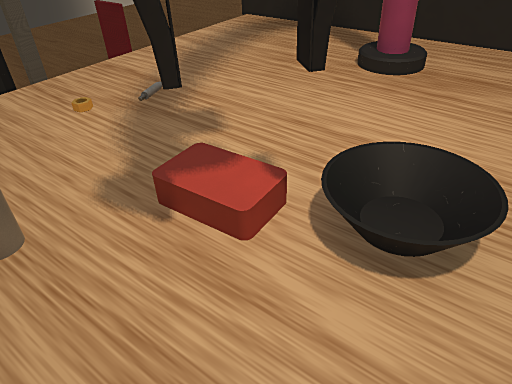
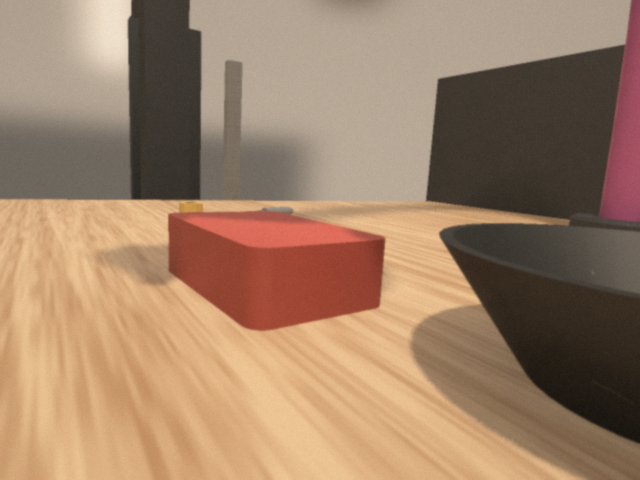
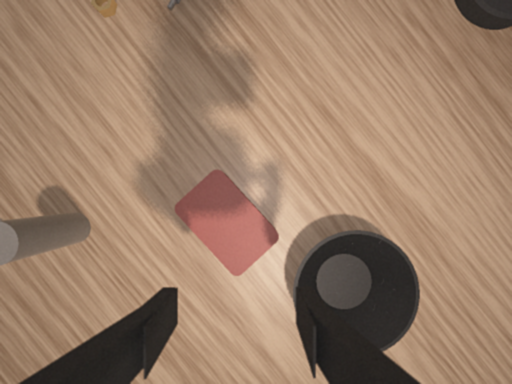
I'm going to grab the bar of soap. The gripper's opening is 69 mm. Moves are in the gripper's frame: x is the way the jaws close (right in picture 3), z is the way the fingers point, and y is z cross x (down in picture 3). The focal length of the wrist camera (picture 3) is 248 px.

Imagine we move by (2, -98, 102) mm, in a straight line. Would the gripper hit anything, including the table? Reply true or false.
true

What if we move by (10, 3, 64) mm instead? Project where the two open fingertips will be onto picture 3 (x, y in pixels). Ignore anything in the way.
(212, 274) and (294, 274)

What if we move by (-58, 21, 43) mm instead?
(119, 307) and (210, 306)
